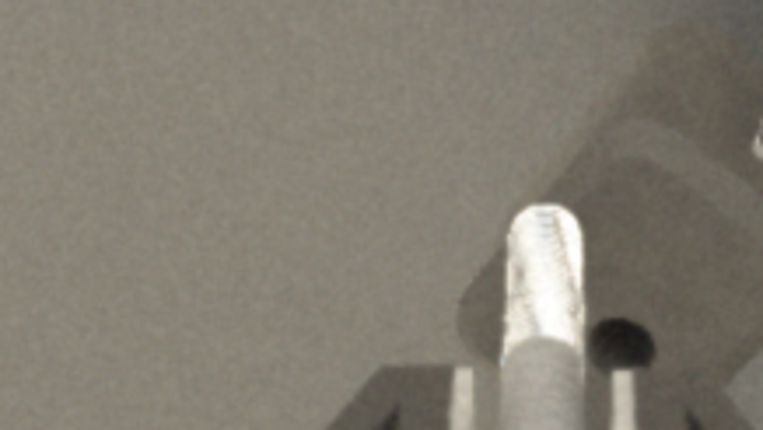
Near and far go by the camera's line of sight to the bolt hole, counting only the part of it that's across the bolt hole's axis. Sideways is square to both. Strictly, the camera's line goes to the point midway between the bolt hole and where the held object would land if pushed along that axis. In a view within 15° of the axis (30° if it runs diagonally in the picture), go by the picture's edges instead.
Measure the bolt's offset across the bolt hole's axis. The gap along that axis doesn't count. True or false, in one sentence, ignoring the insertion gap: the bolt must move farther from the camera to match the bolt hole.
True, it must move farther from the camera.
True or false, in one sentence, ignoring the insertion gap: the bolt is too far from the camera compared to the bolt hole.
False, it is not too far from the camera.
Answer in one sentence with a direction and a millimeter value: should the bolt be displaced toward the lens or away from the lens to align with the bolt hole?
It should be displaced 8.8 mm away from the lens.
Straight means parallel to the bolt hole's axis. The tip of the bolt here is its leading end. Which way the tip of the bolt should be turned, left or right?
It should be turned to the right.
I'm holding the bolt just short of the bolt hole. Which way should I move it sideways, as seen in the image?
Right.
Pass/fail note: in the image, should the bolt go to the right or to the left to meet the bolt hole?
To the right
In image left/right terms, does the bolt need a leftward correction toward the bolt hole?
No
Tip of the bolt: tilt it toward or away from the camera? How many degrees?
Toward, 5°
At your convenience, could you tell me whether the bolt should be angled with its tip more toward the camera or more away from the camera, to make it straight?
Toward
